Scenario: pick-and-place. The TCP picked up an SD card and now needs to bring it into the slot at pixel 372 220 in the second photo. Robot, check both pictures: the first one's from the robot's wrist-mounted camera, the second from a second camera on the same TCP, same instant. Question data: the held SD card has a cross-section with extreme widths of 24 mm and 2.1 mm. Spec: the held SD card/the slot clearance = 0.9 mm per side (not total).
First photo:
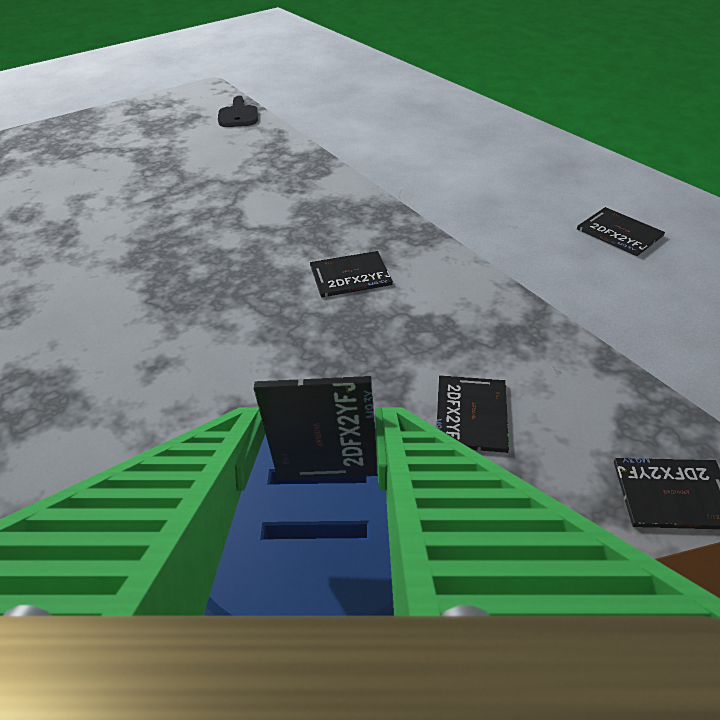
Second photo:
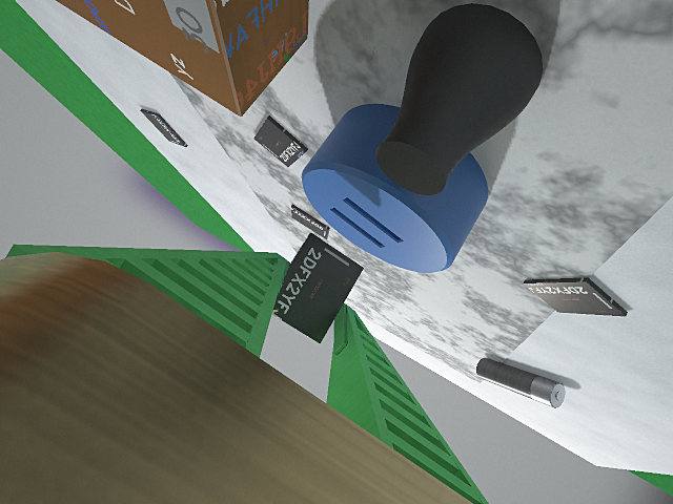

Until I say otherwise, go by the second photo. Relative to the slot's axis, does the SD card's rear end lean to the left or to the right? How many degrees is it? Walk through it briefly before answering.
Leading end at (337, 250)
30 mm back along its center line: (294, 321)
If it were straight, that would be at (291, 319)
The difference has a component of 3.7 px to the right
At about 2.86 px/mm, that's 3.7 / 2.86 = 1.3 mm
Its rear end leans asin(1.3 / 30) = 2° that way, so its leading end points to the left
=> 2° right
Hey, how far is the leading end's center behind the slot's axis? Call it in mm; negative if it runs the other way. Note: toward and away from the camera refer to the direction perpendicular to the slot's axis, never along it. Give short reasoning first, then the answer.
The second photo: leading end at (337, 250), slot at (372, 220)
The first photo: leading end at (328, 474), slot at (315, 530)
Let g be the gap along the axis, d the offset away from the second photo's camera, and s the offset to the right in the second photo
s ≈ -4.9 mm
In the second photo it looks 16.4 mm out along the axis: 0.93 g + 0.37 d + 0.01 s = 16.4
In the first photo it looks 12.2 mm out along the axis: 0.52 g + 0.85 d - 0.03 s = 12.2
Solving: g = 15.9 mm, d = 4.4 mm
=> 4.4
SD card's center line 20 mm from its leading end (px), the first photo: (318, 420)
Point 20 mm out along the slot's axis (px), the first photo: (309, 483)
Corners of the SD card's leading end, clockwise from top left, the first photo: (278, 473), (378, 469), (378, 476), (277, 480)
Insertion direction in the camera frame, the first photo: [0.02, 0.72, 0.70]
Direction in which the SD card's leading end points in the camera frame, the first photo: [0.07, 0.72, 0.69]
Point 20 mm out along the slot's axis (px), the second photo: (344, 264)
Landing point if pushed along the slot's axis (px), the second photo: (359, 216)
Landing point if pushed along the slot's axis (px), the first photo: (331, 511)
